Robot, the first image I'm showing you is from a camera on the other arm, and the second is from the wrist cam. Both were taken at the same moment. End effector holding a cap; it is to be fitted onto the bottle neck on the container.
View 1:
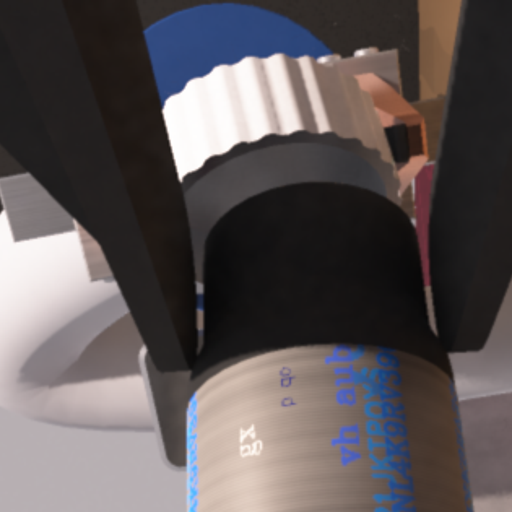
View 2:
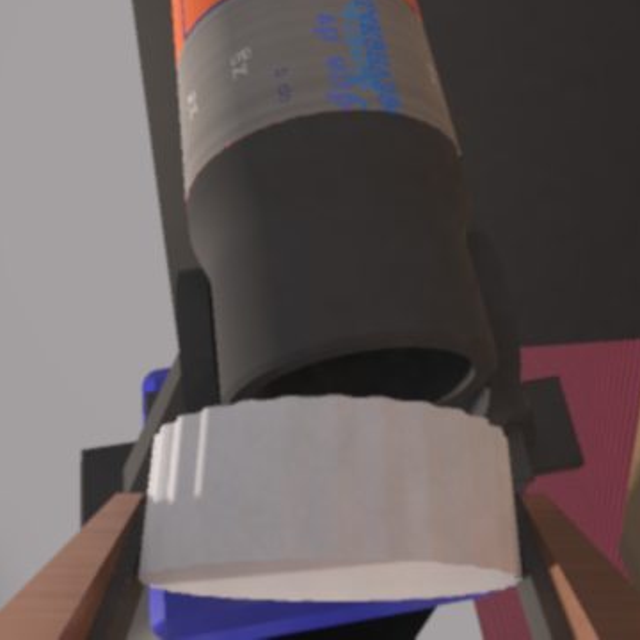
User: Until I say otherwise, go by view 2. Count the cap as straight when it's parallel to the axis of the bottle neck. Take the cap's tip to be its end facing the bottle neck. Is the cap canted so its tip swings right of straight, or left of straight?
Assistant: Right
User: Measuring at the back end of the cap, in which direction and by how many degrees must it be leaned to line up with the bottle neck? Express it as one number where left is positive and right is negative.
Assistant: -9°
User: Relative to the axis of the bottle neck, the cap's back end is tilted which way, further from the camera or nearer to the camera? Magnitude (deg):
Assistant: Further, 1 degree
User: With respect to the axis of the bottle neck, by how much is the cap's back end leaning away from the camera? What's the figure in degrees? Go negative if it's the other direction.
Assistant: 1
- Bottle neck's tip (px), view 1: (310, 255)
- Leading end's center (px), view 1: (278, 227)
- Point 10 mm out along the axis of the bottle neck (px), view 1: (306, 198)
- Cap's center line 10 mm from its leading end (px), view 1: (264, 172)
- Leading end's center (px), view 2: (331, 447)
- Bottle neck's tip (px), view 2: (362, 393)
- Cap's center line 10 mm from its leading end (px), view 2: (330, 553)
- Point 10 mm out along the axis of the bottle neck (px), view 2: (379, 490)
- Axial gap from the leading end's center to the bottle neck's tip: 5.1 mm
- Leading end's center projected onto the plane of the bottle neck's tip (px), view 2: (323, 399)
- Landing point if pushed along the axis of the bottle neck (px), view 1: (280, 256)
